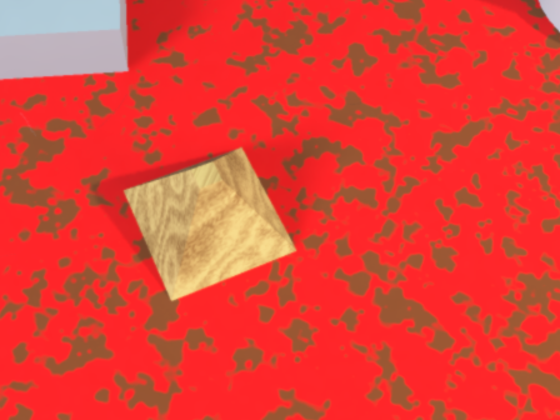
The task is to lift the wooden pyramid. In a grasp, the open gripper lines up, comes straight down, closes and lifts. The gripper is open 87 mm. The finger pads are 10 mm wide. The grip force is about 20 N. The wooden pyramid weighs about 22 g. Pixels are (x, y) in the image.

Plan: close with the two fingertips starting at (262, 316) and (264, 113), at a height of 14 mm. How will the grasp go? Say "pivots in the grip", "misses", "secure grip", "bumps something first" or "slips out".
slips out
